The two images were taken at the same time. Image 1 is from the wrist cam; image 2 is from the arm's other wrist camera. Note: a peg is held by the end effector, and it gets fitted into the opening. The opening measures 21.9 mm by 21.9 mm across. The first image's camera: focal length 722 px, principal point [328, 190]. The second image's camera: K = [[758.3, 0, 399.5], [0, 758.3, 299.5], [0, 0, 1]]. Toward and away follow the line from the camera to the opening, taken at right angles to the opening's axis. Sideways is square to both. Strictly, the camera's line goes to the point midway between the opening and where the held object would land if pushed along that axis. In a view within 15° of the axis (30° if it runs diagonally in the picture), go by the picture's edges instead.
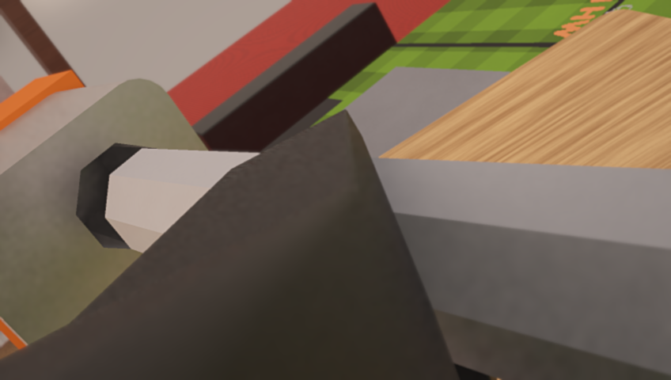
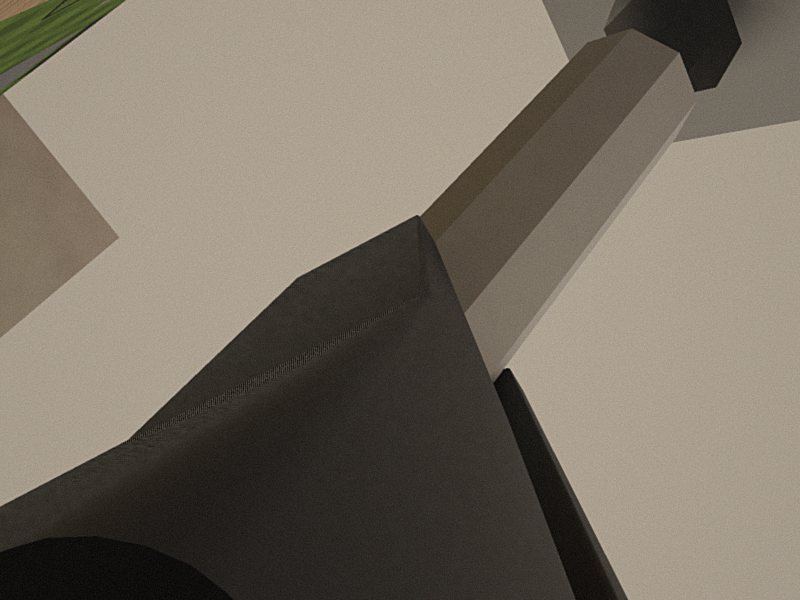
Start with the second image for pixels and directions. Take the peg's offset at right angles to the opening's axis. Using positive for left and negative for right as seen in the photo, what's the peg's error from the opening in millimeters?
-1 mm
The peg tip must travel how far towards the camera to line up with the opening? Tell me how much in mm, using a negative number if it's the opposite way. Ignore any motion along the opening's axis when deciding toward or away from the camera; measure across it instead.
0
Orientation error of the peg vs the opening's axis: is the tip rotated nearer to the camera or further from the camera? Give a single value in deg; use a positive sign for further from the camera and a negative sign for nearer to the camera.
-0.1
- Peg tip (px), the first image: [156, 200]
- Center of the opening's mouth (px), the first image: [130, 197]
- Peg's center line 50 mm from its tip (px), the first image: [299, 227]
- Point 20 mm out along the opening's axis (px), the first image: [168, 204]
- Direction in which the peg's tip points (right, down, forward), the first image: [-0.58, -0.06, 0.81]
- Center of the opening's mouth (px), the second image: [669, 35]
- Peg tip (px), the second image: [631, 90]
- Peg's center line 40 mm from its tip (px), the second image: [501, 245]
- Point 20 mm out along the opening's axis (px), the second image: [616, 96]
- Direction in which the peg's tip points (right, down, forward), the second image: [0.58, -0.65, 0.50]
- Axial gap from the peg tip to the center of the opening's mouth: 16 mm
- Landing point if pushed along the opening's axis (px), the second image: [673, 41]
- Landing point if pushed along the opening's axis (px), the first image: [125, 194]
